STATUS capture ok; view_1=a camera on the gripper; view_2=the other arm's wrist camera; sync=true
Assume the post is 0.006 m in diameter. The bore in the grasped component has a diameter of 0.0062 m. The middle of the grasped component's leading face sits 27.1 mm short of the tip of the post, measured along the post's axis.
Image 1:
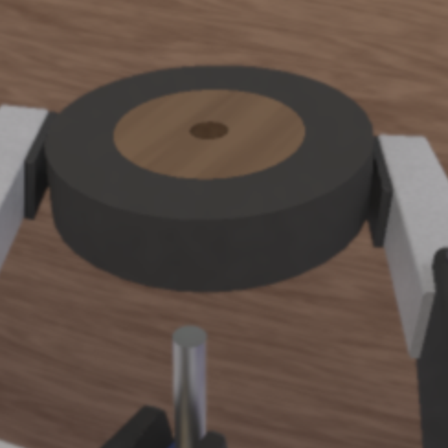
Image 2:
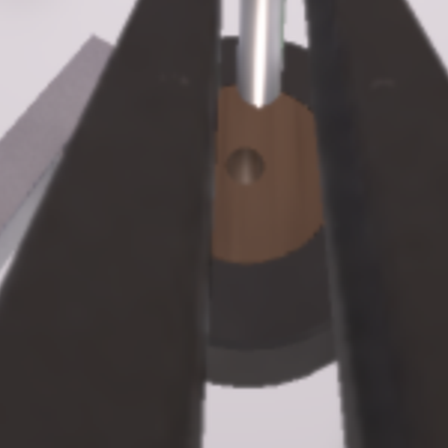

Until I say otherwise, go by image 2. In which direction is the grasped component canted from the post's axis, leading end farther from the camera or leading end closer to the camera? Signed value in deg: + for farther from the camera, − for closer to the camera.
-0.5
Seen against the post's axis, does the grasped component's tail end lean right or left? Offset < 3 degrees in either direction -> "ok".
ok
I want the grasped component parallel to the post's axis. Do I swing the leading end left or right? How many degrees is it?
1.3 degrees right
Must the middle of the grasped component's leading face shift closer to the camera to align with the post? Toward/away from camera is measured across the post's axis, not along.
yes
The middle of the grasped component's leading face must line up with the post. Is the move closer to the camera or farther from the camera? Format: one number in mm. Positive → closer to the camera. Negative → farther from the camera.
4.6
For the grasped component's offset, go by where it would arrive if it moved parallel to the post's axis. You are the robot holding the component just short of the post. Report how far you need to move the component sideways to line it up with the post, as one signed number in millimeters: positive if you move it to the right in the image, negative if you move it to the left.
+1.6 mm
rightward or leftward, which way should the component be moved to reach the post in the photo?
rightward
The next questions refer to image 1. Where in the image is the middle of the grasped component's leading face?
[210, 200]
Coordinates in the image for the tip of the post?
[189, 336]
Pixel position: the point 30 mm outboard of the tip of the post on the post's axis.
[188, 196]
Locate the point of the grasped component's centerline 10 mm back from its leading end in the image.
[209, 147]
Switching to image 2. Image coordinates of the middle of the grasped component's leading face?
[245, 165]
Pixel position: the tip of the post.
[258, 86]
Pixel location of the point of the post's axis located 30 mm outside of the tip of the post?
[253, 204]
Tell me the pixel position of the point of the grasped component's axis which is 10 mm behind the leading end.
[245, 199]
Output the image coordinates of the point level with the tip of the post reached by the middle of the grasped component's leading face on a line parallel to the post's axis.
[248, 58]
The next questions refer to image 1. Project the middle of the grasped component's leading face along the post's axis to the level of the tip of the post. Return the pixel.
[210, 324]
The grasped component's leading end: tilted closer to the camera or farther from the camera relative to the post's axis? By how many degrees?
1.1 degrees closer
